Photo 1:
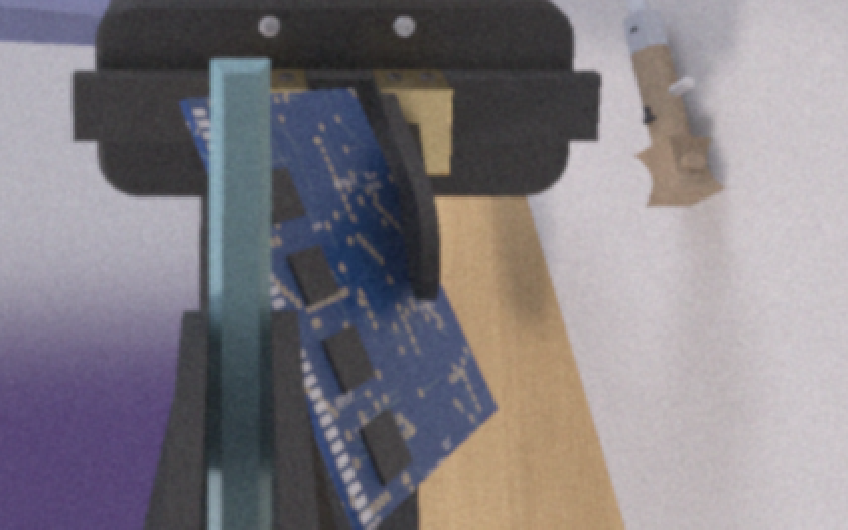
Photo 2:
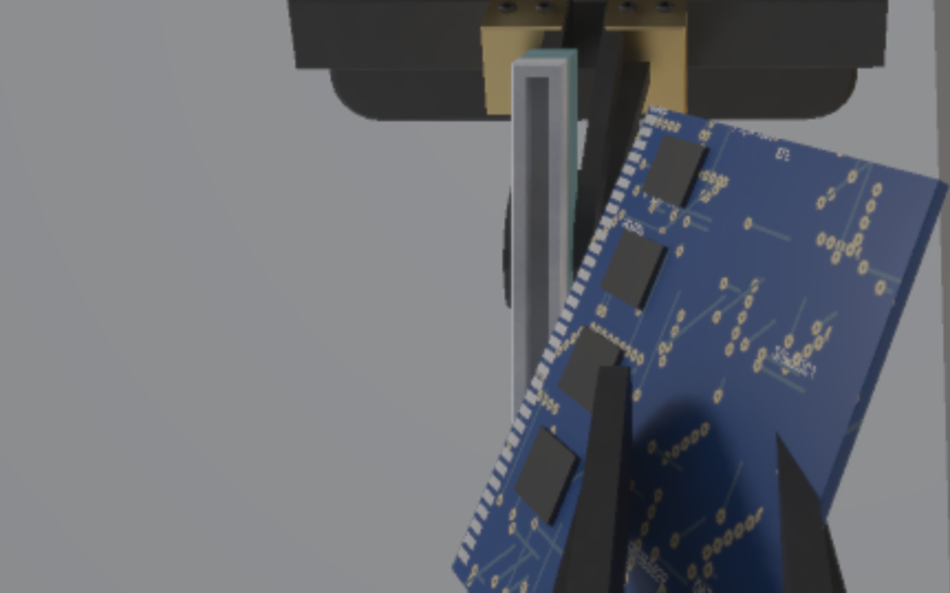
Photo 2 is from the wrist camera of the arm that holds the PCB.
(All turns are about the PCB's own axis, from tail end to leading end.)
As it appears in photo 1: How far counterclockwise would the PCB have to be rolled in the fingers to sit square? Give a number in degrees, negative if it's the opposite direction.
-26
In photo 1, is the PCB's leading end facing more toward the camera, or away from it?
Toward
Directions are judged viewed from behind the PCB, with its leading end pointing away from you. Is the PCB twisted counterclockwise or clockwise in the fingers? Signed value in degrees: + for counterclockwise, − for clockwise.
-26
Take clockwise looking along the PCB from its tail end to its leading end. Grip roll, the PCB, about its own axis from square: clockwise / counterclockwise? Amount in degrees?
Clockwise, 26 deg
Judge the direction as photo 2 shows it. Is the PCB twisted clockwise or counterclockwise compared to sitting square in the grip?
Clockwise
